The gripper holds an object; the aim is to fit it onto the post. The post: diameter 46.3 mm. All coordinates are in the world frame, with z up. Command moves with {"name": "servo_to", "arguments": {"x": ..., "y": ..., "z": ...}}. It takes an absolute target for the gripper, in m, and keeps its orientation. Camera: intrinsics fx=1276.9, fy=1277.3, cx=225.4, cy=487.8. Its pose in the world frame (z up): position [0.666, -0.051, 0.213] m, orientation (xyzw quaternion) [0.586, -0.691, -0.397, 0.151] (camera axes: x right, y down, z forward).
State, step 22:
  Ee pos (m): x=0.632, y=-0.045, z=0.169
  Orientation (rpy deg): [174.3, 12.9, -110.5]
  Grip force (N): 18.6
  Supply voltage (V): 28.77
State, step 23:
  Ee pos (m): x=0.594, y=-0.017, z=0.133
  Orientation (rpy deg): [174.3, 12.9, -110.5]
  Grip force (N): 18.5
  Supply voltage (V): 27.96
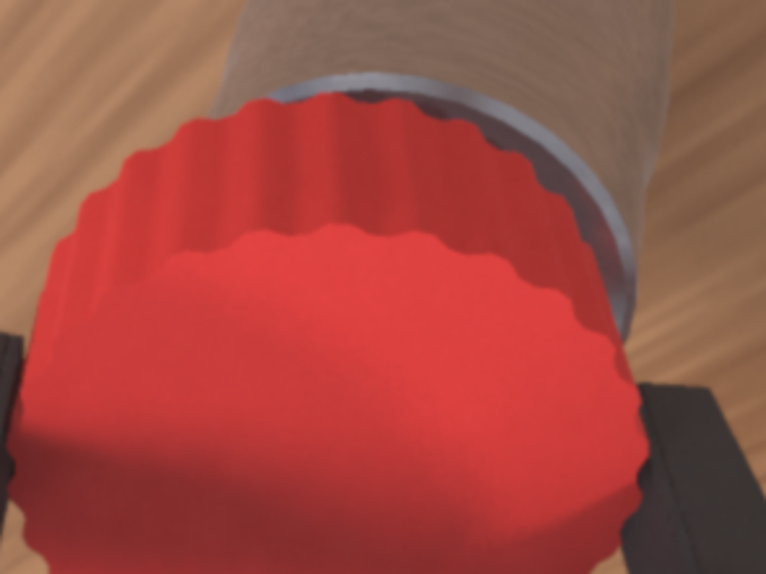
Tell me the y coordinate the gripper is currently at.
-0.017 m

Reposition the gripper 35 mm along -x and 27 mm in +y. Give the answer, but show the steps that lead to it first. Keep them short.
Now at x=0.594, y=-0.017, z=0.133
Move by x=-0.035, y=0.027, z=0.000
x: 0.594 - 0.035 = 0.559
y: -0.017 + 0.027 = 0.010
z: 0.133 + 0.000 = 0.133
Answer: {"name": "servo_to", "arguments": {"x": 0.559, "y": 0.010, "z": 0.133}}

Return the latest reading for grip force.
18.5 N
